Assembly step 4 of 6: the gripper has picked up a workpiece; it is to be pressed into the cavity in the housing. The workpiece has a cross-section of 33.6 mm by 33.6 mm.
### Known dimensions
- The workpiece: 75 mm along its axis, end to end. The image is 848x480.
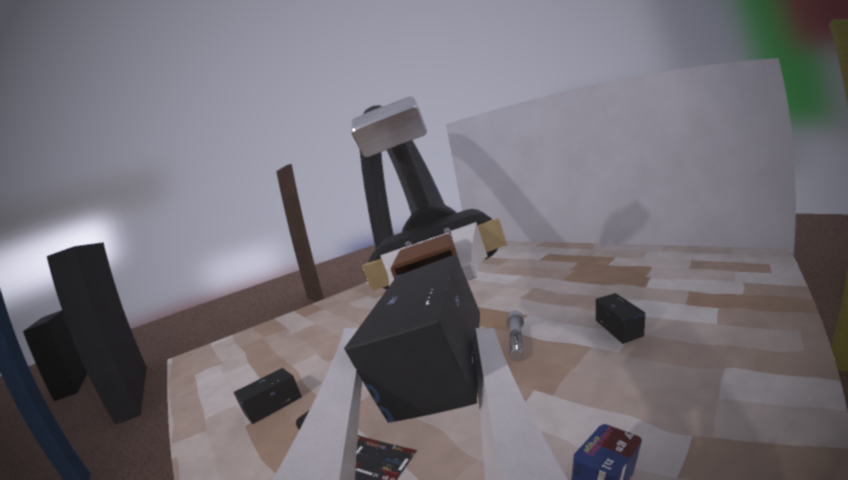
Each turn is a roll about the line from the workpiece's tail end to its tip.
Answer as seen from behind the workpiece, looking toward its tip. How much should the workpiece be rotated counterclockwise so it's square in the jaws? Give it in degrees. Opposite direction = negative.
-24
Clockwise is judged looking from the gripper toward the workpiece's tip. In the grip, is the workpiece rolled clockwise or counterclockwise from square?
Counterclockwise
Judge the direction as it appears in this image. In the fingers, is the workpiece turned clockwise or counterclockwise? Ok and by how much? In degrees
24° counterclockwise
